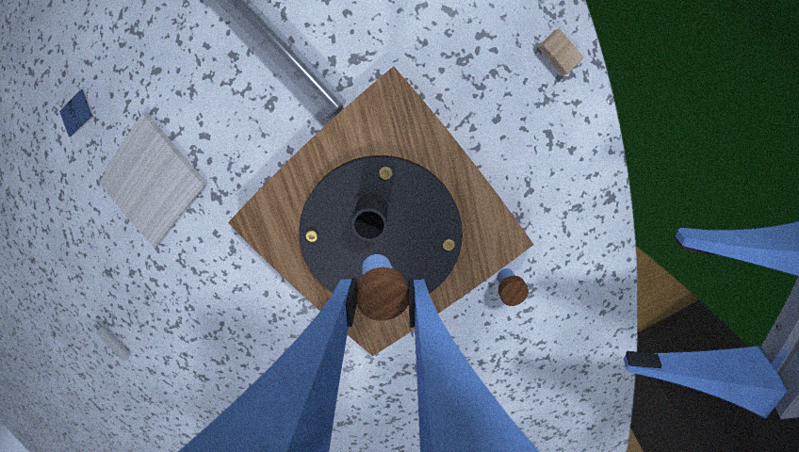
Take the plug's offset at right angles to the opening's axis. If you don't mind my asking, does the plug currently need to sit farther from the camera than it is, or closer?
closer

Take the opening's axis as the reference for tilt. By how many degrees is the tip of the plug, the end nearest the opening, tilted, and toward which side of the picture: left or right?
9° to the left

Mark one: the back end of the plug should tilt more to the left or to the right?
left

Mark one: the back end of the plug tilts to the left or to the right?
right

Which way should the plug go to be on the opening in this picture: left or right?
left

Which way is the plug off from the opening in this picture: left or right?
right

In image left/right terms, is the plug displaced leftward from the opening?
No
